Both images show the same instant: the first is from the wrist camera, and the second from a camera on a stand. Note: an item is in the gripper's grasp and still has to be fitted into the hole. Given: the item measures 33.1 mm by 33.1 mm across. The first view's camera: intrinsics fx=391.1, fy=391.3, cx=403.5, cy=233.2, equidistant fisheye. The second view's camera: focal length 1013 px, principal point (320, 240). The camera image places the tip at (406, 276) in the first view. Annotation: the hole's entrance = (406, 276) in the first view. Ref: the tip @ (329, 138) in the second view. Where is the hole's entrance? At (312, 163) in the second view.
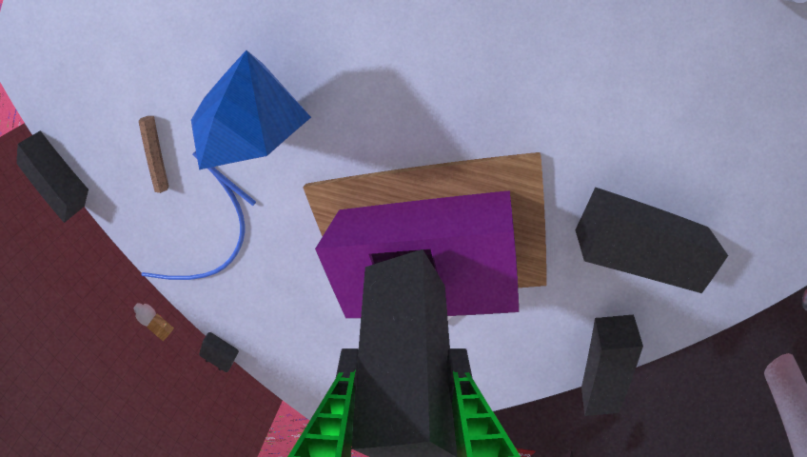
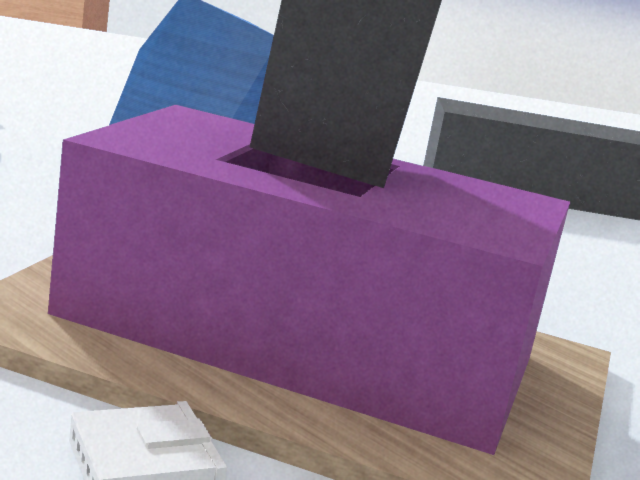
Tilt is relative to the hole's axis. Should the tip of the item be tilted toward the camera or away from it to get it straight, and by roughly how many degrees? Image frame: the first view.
Away from the camera, 7°

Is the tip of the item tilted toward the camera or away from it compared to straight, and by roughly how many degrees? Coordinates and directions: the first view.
Toward the camera, 7°

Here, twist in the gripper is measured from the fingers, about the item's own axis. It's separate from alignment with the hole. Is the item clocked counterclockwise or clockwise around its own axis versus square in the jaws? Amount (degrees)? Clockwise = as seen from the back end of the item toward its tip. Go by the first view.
25° counterclockwise

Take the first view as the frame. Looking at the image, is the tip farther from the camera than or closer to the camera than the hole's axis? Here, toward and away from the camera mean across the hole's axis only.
Closer

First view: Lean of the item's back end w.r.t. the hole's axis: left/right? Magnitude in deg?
12° right

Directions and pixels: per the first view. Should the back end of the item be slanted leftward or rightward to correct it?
It should be slanted leftward.

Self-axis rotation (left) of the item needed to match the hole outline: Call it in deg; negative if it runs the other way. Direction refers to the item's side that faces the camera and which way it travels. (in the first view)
-10

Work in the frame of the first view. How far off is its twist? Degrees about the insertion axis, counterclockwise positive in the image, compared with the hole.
+10
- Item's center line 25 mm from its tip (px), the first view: (406, 314)
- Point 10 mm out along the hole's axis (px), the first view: (403, 288)
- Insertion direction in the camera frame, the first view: [0.19, -0.56, 0.81]
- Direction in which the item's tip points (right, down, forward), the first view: [0.00, -0.70, 0.72]
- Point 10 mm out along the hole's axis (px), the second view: (318, 123)
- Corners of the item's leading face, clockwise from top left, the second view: (281, 93), (402, 130), (383, 188), (249, 147)
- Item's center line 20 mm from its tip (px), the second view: (349, 65)
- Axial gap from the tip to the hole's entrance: 5.9 mm
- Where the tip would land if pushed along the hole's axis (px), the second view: (325, 161)
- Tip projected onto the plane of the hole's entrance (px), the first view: (408, 269)
